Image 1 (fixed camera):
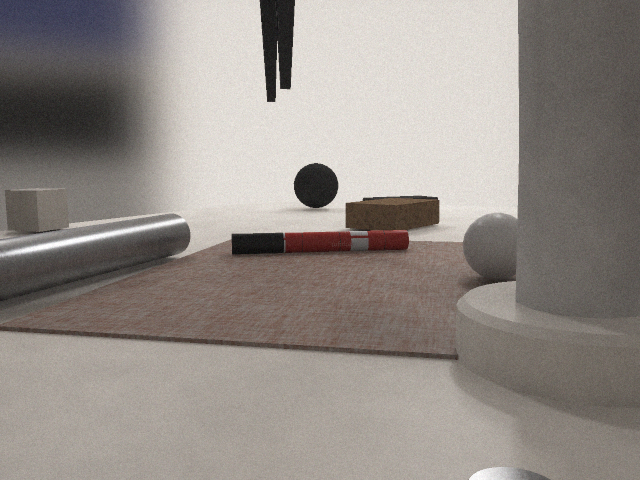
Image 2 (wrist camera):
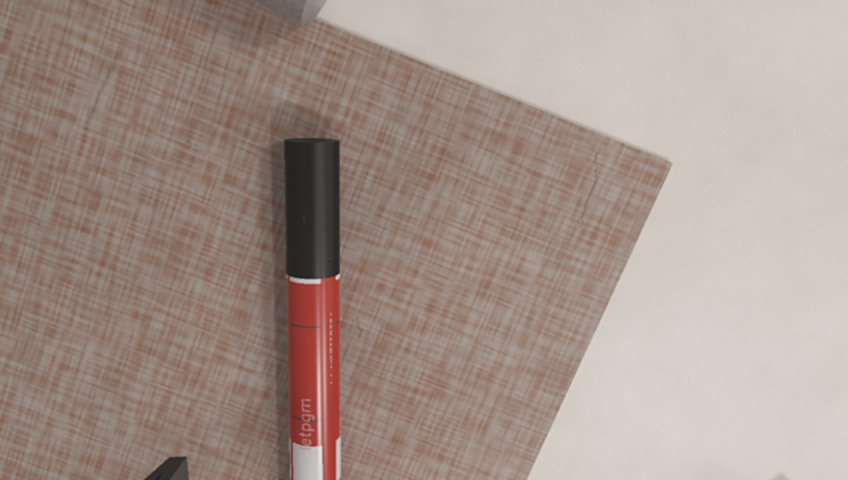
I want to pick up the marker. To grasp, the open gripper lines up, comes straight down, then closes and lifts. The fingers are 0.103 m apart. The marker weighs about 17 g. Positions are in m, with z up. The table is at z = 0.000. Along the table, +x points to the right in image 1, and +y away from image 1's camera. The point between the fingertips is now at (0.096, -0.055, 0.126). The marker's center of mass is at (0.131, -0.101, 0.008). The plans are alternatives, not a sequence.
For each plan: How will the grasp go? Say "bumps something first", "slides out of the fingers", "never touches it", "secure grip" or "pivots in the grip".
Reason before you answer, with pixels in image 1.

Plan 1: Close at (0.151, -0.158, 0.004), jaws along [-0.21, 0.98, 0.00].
Open fingertips: (332, 248) and (370, 271)
Their height above the table: 0.004 m
Way in: a finger hits the marker at (336, 234).
Answer: bumps something first

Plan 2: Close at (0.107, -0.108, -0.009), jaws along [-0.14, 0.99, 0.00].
Open fingertips: (284, 254) and (295, 277)
Their height above the table: -0.009 m
Way in: a finger hits the table at (279, 244).
Answer: bumps something first

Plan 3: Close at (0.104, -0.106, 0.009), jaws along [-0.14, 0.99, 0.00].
Open fingertips: (281, 234) and (291, 252)
Their height above the table: 0.009 m
Way in: clear.
The fingers overlap it by 0.008 m from their tips.
Width at the pads: 0.015 m
Once gripped, the pads press on it about 5° from head-on.
Weight: about 17 g
Center of mass: (320, 241), 0.029 m horizontally from the middle of where it's gripped
The pads can hold that.
Answer: secure grip

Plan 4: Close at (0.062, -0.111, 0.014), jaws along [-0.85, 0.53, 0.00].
Open fingertips: (182, 232) and (285, 241)
Their height above the table: 0.014 m
Way in: clear.
The fingers overlap it by 0.002 m from their tips.
They meet a corner or a slope.
That's too steep for friction to hold.
Answer: slides out of the fingers

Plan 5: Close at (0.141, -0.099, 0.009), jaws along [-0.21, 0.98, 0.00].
Open fingertips: (319, 232) and (348, 250)
Their height above the table: 0.009 m
Way in: clear.
The fingers overlap it by 0.007 m from their tips.
Width at the pads: 0.015 m
Once gripped, the pads press on it about 5° from head-on.
Weight: about 17 g
Center of mass: (320, 241), 0.010 m horizontally from the middle of where it's gripped
The pads can hold that.
Answer: secure grip

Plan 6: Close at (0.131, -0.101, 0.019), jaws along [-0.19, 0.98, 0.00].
Open fingertips: (308, 222) and (333, 236)
Their height above the table: 0.019 m
Way in: clear.
Between the pads: nothing. They close 0.002 m short of it.
Answer: never touches it

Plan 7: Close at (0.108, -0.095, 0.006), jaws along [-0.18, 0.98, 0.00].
Open fingertips: (283, 235) and (300, 252)
Their height above the table: 0.006 m
Way in: clear.
The fingers overlap it by 0.010 m from their tips.
Width at the pads: 0.017 m
Once gripped, the pads press on it about 5° from head-on.
Weight: about 17 g
Center of mass: (320, 241), 0.022 m horizontally from the middle of where it's gripped
The pads can hold that.
Answer: secure grip

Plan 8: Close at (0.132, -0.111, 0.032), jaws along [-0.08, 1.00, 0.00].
Open fingertips: (316, 207) and (328, 219)
Their height above the table: 0.032 m
Way in: clear.
Between the pads: nothing. They close 0.016 m short of it.
Answer: never touches it
